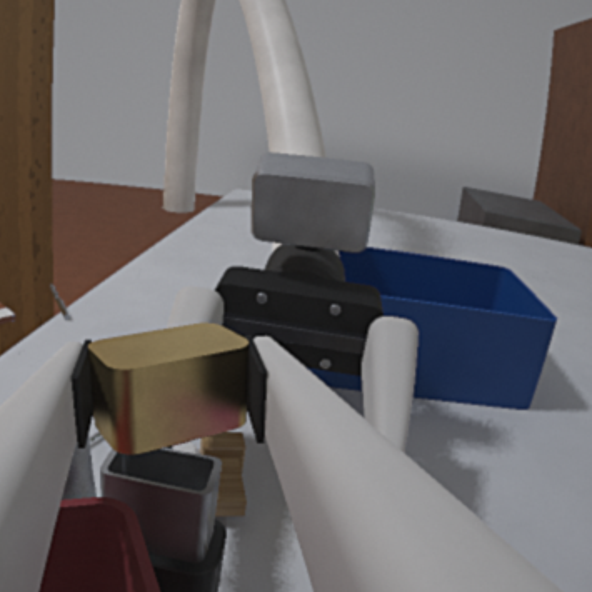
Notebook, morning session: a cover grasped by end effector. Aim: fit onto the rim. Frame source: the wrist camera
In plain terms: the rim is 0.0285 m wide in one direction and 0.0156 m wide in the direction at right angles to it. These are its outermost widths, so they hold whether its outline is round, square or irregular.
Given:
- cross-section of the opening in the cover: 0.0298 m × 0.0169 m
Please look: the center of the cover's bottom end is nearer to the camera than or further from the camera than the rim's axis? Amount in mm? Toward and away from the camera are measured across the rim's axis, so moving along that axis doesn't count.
nearer, 1.5 mm
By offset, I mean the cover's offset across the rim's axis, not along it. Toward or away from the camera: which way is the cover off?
Toward the camera
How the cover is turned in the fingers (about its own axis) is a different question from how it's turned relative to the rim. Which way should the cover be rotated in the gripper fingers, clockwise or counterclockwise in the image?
Clockwise
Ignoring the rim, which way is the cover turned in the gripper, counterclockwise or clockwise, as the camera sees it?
It's turned counterclockwise in the gripper.
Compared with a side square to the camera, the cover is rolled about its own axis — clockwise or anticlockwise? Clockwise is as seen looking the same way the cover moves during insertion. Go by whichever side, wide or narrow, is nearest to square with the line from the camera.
anticlockwise
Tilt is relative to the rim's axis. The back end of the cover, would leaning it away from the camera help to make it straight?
No
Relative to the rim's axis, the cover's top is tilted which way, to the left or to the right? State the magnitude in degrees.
left, 4.2°
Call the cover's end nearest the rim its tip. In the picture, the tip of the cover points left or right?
right
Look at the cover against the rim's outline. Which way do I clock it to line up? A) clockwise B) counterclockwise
A
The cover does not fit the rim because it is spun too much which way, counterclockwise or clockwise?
counterclockwise
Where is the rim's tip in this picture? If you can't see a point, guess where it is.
(161, 465)
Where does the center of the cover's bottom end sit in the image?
(170, 423)
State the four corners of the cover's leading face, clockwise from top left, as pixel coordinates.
(89, 419), (211, 393), (254, 425), (119, 459)
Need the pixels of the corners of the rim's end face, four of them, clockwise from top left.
(118, 438), (223, 458), (210, 496), (97, 471)
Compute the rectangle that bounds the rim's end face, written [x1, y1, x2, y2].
[97, 438, 223, 496]
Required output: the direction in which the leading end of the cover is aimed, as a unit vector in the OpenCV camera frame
[0.03, 0.96, 0.27]
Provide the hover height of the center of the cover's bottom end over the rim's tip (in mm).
14.1 mm
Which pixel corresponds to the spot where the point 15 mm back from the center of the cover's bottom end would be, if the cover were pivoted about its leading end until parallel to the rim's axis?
(173, 367)
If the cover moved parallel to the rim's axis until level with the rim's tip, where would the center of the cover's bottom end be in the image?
(167, 469)
